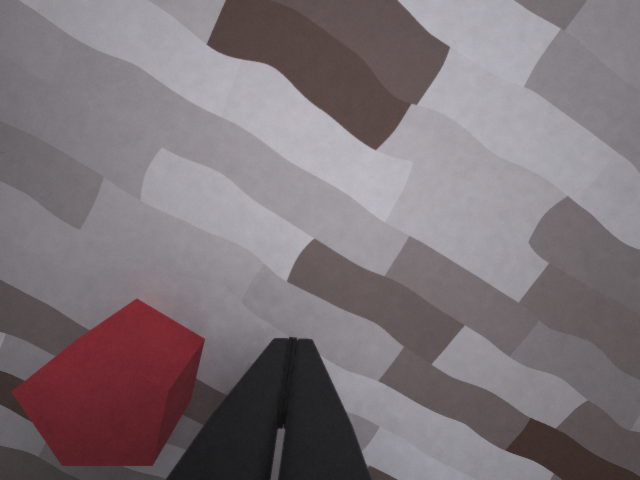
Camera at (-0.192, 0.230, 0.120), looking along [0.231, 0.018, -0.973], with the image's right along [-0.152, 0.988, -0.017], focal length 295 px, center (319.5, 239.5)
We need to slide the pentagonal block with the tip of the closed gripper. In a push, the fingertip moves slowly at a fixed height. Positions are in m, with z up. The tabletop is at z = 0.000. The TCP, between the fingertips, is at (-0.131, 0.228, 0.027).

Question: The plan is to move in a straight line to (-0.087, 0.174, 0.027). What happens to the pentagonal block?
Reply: It slides, and turns clockwise by about 20° (seen from above).

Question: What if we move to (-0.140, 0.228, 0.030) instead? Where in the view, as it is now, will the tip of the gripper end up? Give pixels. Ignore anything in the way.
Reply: (295, 326)

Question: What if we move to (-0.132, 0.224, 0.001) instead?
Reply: (289, 306)

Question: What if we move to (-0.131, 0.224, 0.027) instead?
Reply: (282, 343)

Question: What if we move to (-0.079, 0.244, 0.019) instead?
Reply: (316, 448)
